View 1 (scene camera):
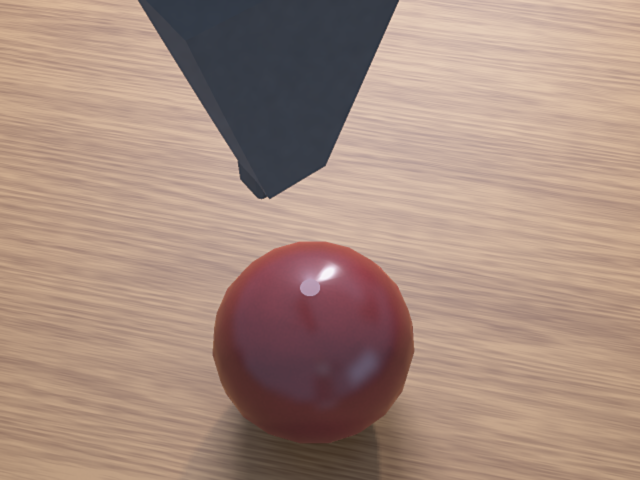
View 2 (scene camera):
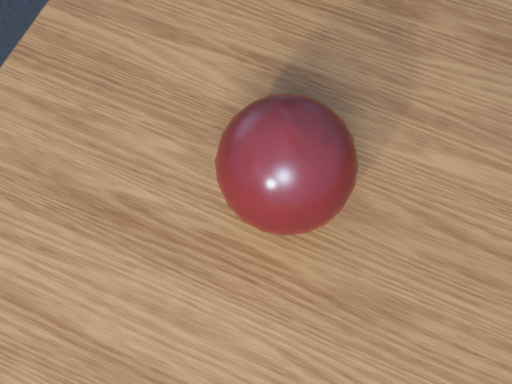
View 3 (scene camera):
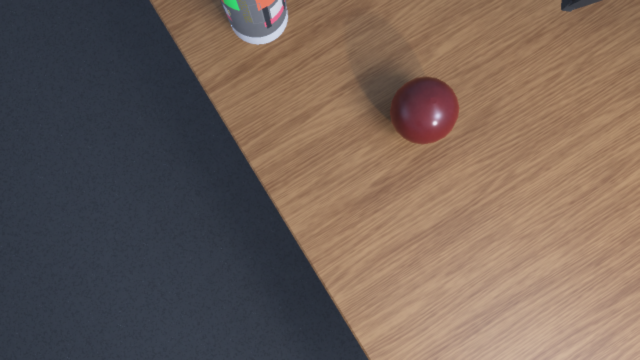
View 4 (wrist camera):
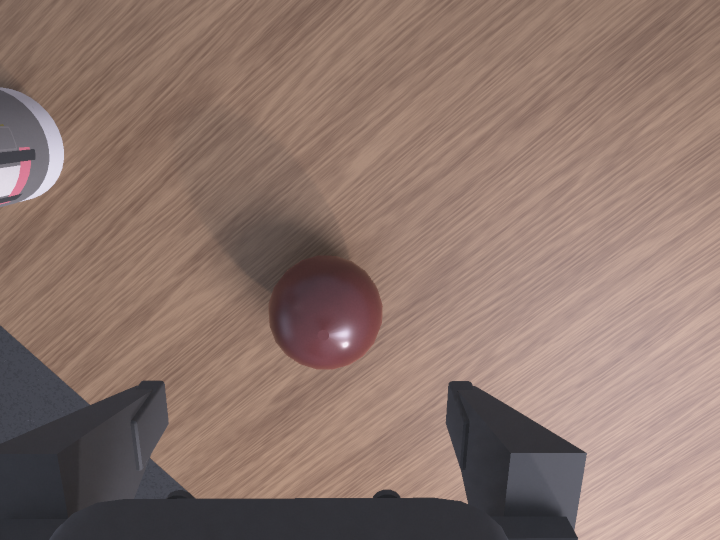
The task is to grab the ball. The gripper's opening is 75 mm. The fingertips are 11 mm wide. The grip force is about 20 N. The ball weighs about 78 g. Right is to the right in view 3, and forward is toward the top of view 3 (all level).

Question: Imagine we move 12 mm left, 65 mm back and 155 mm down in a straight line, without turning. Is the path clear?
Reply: Yes
